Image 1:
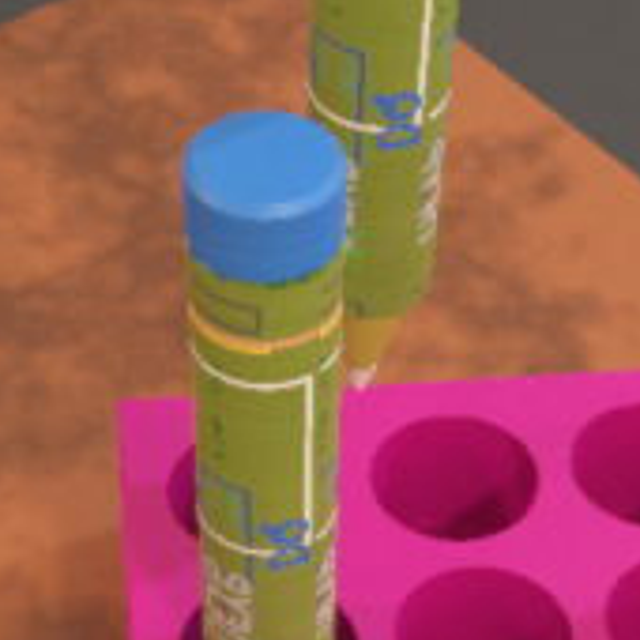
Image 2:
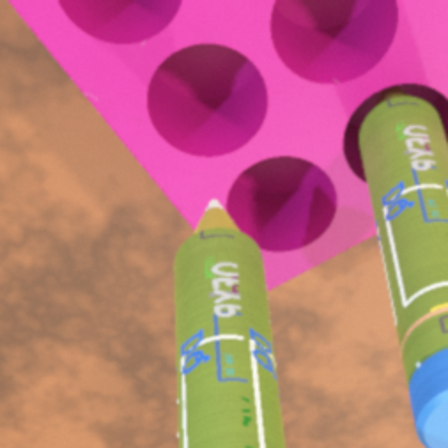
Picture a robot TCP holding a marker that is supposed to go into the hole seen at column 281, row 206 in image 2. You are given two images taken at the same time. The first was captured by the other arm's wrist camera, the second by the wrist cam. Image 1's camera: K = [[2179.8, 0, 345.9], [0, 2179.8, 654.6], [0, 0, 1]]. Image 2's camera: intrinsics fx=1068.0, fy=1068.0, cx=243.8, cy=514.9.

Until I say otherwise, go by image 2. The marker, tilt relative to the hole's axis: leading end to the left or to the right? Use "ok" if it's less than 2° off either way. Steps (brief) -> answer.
Leading end at (214, 203)
50 mm back along its center line: (226, 373)
If it were straight, that would be at (220, 380)
The difference has a component of 6.7 px to the right
At about 6.08 px/mm, that's 6.7 / 6.08 = 1.1 mm
Its rear end leans asin(1.1 / 50) = 1° that way, so its leading end points to the left
Answer: ok
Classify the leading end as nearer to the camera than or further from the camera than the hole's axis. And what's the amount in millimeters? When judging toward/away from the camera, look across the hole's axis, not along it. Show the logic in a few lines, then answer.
Image 2: leading end at (214, 203), hole at (281, 206)
Image 1: leading end at (359, 384), hole at (252, 489)
Let g be the gap along the axis, d the offset away from image 2's camera, and s the offset to the right in image 2
s ≈ -13.5 mm
In image 2 it looks -2.1 mm out along the axis: 0.57 g + 0.82 d + 0.04 s = -2.1
In image 1 it looks 14.5 mm across the axis (right is positive): -0.91 d - 0.42 s = 14.5
Solving: g = 11.2 mm, d = -9.7 mm
Answer: 9.7 mm nearer
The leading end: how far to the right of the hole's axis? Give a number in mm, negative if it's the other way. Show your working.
Leading end at (214, 203), hole at (281, 206)
Gap along the axis ≈ 11.5 mm
Pushed straight in, it lands at (213, 169)
Its miss has a component of 65.9 px to the left
Scale that way ≈ 4.88 px/mm
Offset = 65.9 / 4.88 = 13.5 mm
Answer: -13.5
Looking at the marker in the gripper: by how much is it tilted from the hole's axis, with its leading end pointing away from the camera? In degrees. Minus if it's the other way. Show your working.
If it were straight, the marker would be seen about 34° from end-on
It's seen about 32° from end-on
Its rear end leans 34 - 32 = 2° nearer to the camera, so its leading end points further from the camera
Answer: 2
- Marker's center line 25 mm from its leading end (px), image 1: (368, 246)
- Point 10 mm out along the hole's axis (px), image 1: (251, 438)
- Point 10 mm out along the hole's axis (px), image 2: (284, 234)
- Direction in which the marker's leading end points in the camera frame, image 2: [-0.06, -0.75, 0.66]
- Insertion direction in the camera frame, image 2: [-0.04, -0.77, 0.64]
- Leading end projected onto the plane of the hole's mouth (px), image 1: (357, 443)
